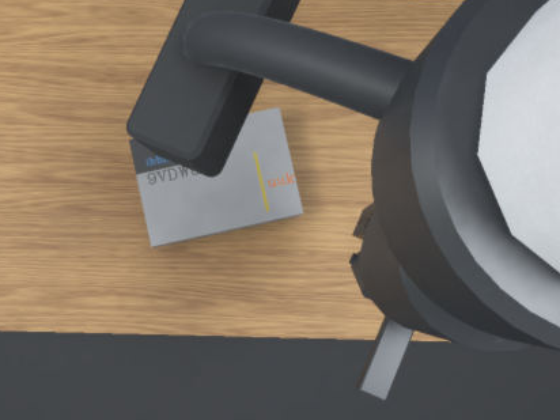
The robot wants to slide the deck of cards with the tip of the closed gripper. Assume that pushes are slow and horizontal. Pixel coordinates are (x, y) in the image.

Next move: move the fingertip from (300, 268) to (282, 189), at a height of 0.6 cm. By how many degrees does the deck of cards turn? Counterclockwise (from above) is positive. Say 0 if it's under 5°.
22
